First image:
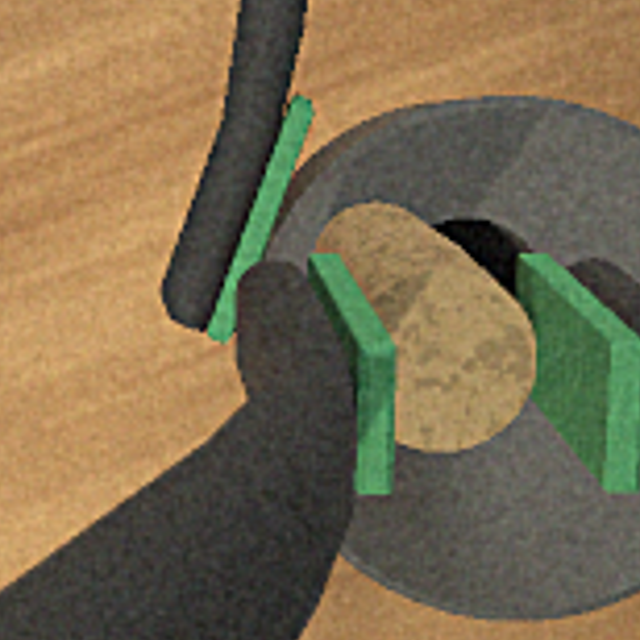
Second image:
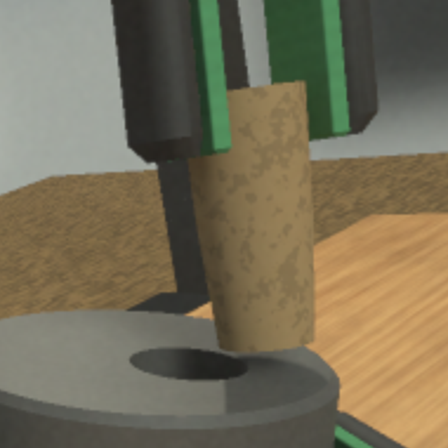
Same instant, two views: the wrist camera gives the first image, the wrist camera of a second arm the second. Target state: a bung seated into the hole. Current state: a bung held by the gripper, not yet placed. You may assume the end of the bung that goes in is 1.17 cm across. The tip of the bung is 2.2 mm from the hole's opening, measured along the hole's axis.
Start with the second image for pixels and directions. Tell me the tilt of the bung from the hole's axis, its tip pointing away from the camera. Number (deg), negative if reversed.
-5

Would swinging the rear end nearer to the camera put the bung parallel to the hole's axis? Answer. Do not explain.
Yes

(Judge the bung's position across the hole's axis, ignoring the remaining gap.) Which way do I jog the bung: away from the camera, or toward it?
toward

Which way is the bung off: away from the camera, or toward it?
away

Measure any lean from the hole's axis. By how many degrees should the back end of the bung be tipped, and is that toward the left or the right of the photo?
10°, toward the right.

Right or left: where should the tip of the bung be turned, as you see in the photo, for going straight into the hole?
left
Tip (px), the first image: (373, 261)
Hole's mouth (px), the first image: (468, 294)
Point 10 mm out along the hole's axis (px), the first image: (486, 306)
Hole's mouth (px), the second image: (187, 363)
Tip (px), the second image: (266, 343)
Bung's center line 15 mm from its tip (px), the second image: (252, 202)
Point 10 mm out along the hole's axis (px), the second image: (194, 271)
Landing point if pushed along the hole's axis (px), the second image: (264, 363)
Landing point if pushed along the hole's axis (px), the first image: (371, 259)
